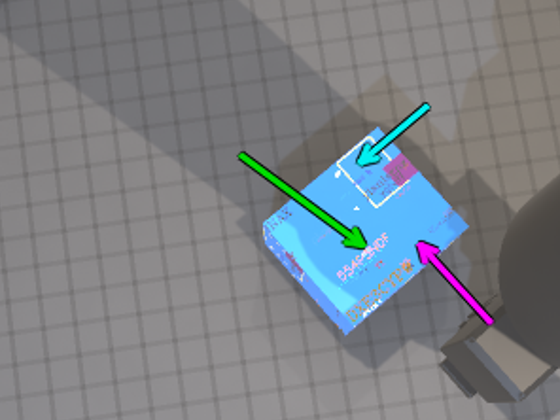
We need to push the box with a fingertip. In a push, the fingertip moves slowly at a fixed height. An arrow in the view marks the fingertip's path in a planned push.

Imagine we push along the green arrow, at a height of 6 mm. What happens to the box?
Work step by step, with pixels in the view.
The push goes from (241, 155) to (362, 245).
In the view, it goes mostly right.
The center of mass is at (361, 235). Projected to the push's height, it's at (358, 241).
The push's line passes through the center of mass.
Pushing right, through the center of mass, slides it with almost no turn.
Answer: It slides along with almost no turn.
